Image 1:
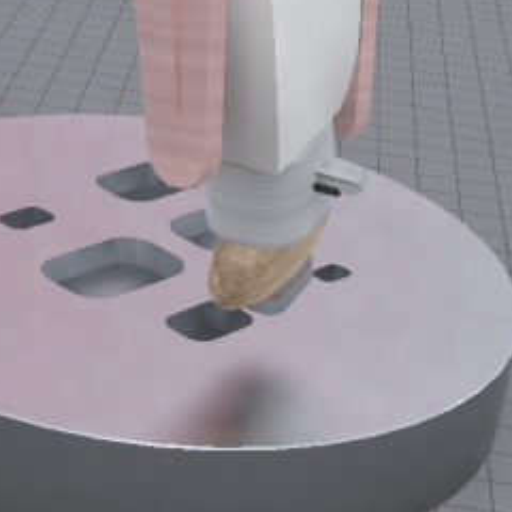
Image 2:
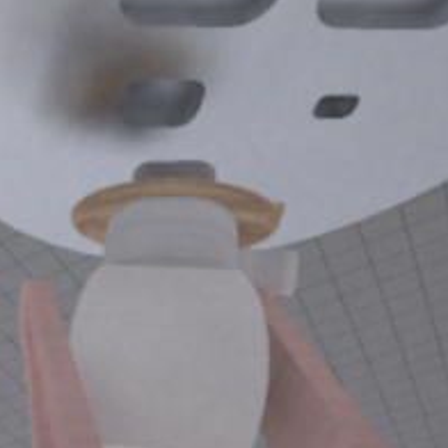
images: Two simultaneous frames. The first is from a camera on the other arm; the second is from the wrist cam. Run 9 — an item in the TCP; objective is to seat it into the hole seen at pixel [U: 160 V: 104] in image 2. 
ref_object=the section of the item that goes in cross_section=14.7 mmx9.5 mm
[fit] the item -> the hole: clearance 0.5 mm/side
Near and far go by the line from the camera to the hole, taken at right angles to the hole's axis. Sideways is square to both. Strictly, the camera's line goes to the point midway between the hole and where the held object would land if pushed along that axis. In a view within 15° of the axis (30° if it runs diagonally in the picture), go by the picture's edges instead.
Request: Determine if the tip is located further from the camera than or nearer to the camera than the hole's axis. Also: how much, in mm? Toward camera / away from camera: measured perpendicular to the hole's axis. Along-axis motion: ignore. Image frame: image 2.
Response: 10.4 mm further
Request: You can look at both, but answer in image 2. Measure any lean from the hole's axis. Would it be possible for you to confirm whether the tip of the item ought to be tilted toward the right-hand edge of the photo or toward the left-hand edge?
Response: It ought to be tilted toward the left-hand edge.
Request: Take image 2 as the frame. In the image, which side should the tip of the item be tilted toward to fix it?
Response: Left
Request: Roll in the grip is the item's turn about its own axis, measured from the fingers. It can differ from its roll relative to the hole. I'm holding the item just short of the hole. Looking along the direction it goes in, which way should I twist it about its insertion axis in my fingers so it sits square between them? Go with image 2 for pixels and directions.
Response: Clockwise
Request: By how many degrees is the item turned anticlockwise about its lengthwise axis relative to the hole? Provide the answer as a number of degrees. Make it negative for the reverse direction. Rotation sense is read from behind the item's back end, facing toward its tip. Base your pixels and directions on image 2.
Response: 13
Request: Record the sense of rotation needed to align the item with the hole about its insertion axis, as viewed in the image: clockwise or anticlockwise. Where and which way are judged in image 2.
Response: clockwise
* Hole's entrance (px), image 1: (209,320)
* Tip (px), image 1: (274,288)
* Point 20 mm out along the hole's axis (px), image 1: (224,217)
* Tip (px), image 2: (173,179)
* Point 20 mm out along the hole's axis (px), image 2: (185,171)
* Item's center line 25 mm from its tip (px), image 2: (167,270)
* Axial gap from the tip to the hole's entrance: 9.9 mm
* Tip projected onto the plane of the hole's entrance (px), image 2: (161,147)
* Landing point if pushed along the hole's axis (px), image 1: (266,339)
